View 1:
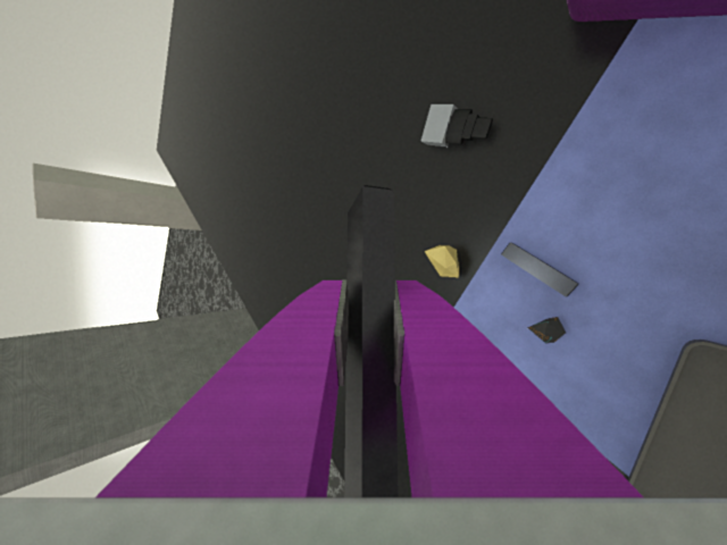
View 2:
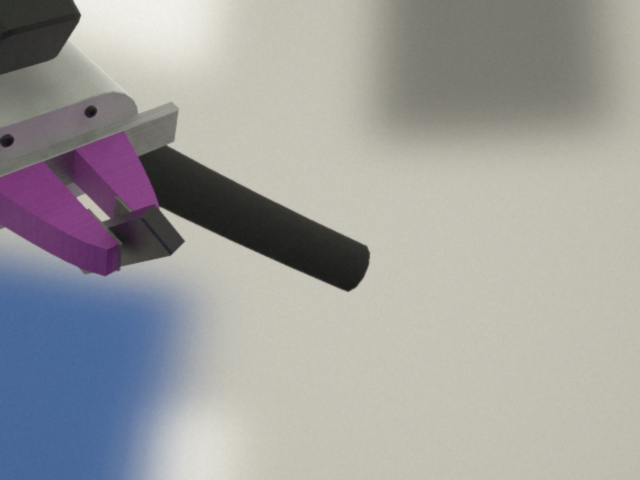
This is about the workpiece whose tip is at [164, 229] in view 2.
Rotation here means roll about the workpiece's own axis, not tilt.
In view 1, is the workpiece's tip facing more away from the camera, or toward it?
Away
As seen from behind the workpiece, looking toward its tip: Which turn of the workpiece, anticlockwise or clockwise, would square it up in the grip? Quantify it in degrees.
16° anticlockwise
